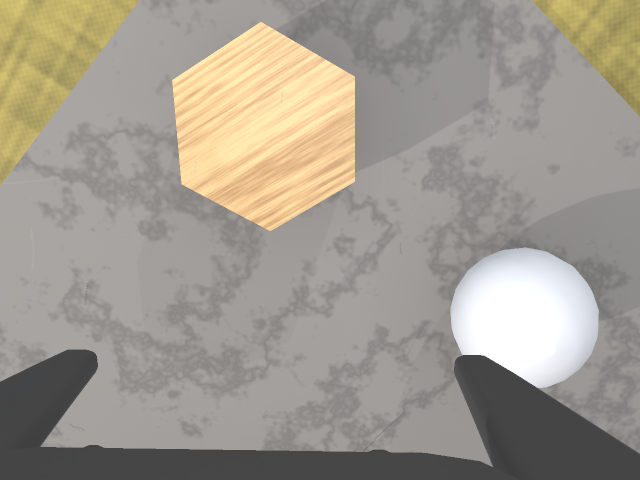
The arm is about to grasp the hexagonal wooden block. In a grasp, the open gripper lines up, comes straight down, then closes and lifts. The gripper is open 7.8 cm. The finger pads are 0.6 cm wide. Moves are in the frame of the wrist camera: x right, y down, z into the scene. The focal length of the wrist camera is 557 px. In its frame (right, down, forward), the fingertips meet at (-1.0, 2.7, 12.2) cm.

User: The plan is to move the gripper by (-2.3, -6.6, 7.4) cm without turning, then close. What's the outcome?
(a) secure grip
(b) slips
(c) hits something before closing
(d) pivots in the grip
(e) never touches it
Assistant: c
